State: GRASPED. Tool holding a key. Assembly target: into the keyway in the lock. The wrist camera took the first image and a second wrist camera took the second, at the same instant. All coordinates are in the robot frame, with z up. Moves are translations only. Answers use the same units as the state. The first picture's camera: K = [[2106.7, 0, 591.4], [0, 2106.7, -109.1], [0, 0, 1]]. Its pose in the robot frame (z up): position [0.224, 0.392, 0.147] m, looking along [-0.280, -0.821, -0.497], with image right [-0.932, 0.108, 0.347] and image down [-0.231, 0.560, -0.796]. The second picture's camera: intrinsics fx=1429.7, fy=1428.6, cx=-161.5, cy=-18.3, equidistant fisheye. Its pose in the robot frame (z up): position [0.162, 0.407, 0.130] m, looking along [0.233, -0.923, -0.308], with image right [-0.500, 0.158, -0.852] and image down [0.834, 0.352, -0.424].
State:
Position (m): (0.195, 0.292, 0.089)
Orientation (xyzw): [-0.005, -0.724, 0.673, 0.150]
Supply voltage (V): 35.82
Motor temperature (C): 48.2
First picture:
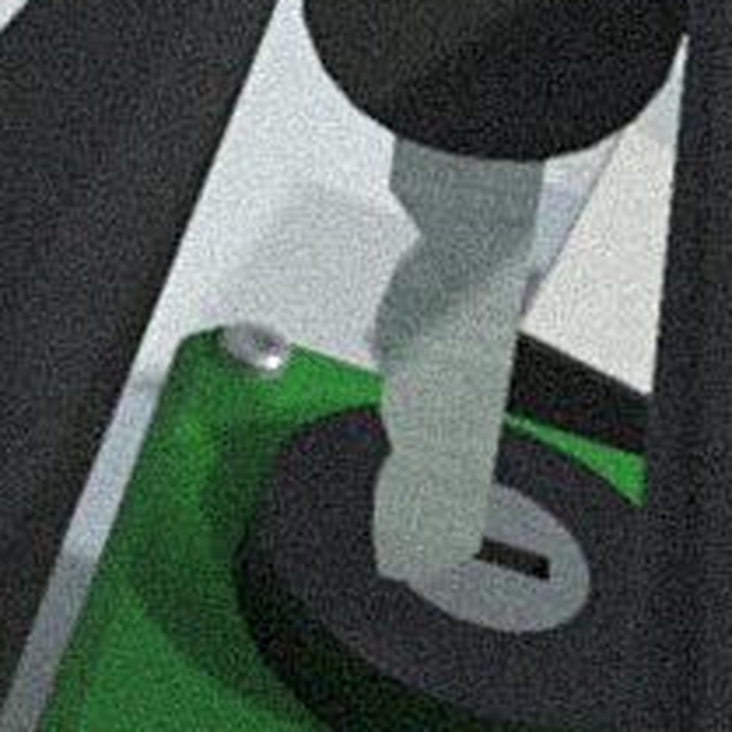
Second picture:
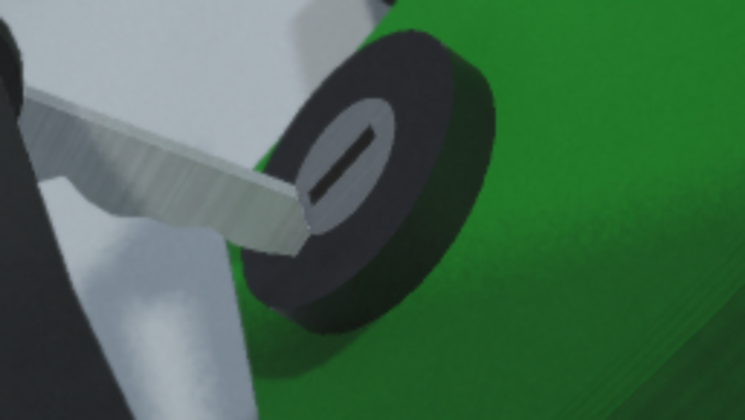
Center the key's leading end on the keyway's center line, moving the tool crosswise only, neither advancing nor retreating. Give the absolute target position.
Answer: (0.188, 0.286, 0.088)
